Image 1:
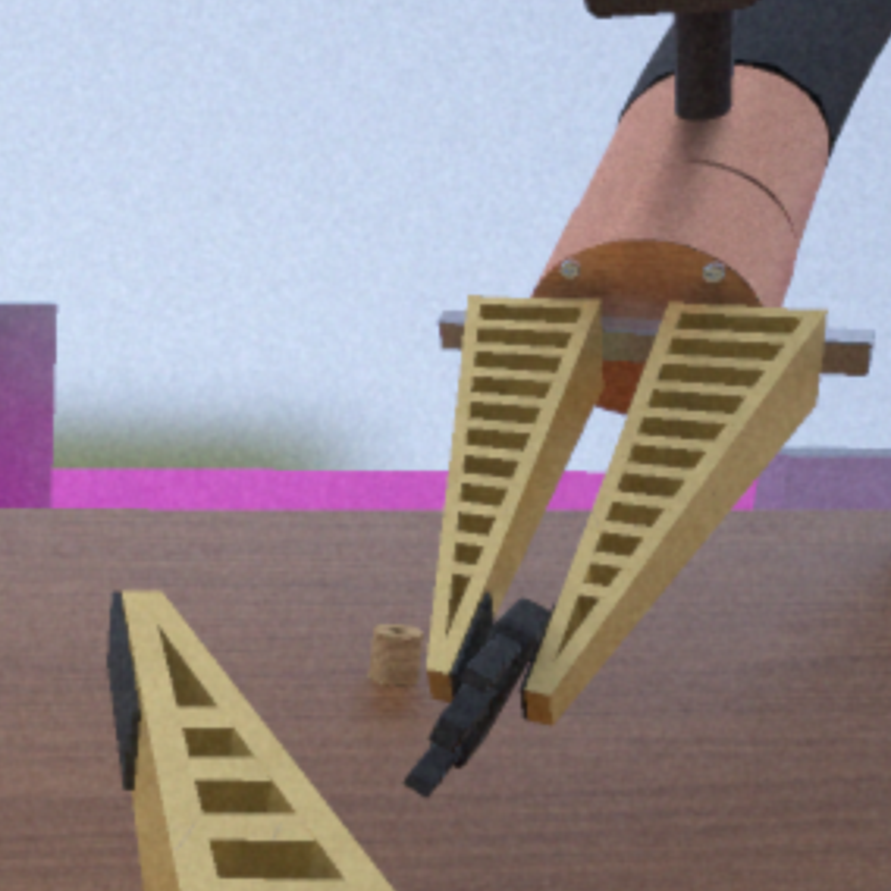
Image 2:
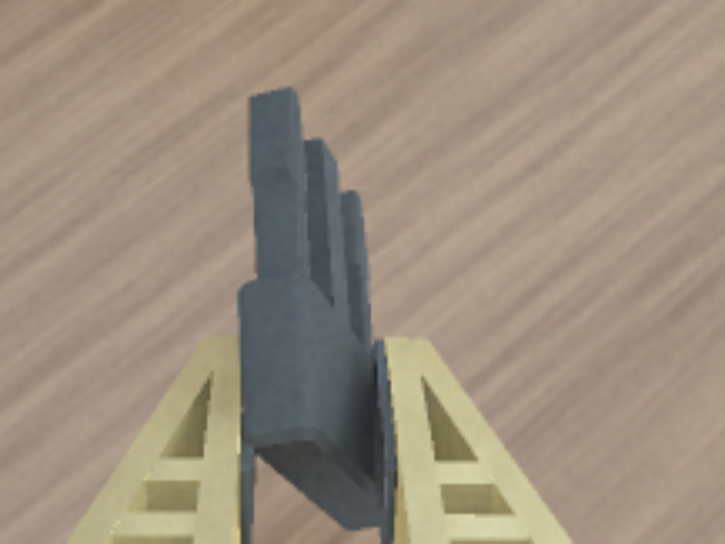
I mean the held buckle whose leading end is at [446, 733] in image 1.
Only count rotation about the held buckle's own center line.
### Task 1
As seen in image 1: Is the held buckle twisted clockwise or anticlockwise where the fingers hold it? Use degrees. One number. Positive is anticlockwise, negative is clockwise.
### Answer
-20
